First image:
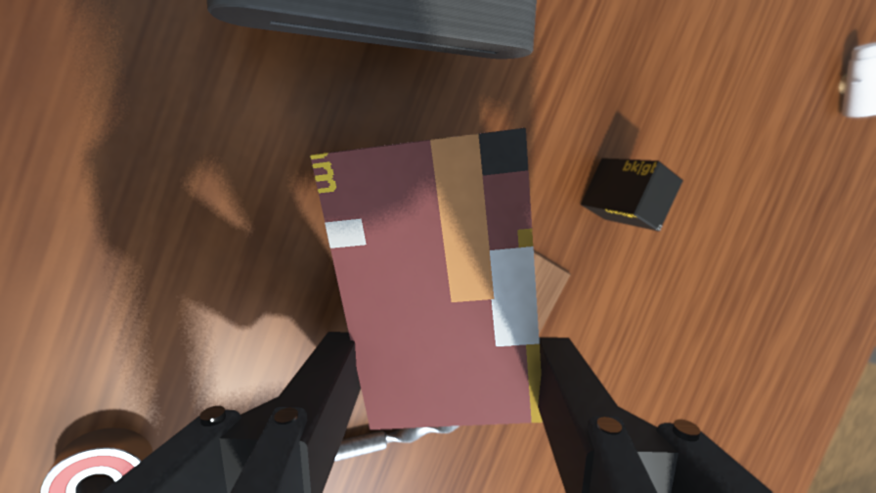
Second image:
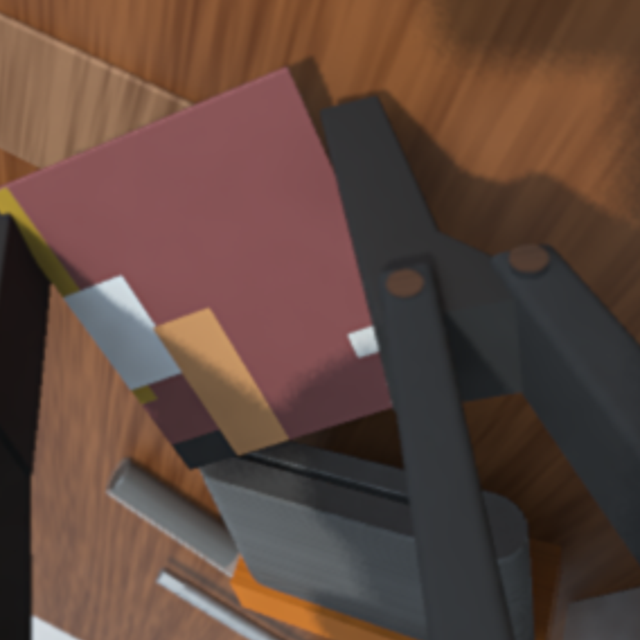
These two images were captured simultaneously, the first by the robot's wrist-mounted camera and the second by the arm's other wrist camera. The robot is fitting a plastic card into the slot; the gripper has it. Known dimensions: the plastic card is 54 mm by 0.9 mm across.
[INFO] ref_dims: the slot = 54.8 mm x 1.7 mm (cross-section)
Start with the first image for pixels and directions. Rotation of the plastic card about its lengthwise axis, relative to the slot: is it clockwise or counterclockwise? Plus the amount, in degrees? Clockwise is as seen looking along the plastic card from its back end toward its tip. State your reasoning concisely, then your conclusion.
Across its tip, its midline runs from (316, 154) to (519, 128)
Matched to the slot, that would run from (309, 158) to (502, 128)
So it's rolled about 30° counterclockwise
=> Counterclockwise, 30°
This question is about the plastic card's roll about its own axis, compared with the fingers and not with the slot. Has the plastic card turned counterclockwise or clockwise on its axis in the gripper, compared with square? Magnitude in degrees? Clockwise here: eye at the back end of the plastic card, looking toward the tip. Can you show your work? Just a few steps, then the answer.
Across its tip, its midline runs from (316, 154) to (519, 128)
Square in the fingers, that would run from (314, 154) to (519, 128)
So it's rolled about 3° counterclockwise
=> Counterclockwise, 3°
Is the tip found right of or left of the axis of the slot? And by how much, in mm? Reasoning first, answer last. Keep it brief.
Tip at (414, 141), slot at (397, 39)
Gap along the axis ≈ 23.2 mm
Pushed straight in, it lands at (415, 39)
Its miss has a component of 18.2 px right
Scale that way ≈ 4.28 px/mm
Offset = 18.2 / 4.28 = 4.3 mm
=> Right, 4.3 mm
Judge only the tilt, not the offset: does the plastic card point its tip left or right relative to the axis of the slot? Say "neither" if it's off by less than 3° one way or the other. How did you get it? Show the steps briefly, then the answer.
Tip at (414, 141)
50 mm back along its center line: (440, 321)
If it were straight, that would be at (413, 328)
The difference has a component of 27.6 px right
At about 3.58 px/mm, that's 27.6 / 3.58 = 7.7 mm
Its back end leans asin(7.7 / 50) = 9° that way, so its tip points left
=> Left
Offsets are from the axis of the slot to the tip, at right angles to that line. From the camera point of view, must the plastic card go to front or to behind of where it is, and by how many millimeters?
To behind, 1.0 mm
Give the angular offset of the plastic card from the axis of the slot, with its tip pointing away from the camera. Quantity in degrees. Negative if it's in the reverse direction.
-3
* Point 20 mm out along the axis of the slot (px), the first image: (397, 127)
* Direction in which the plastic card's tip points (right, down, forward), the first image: [-0.13, -0.95, -0.29]
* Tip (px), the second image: (306, 432)
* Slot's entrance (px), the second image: (343, 482)
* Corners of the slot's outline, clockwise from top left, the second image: (237, 449), (467, 512), (465, 519), (234, 455)
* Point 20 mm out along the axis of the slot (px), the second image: (329, 435)
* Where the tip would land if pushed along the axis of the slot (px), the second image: (324, 487)
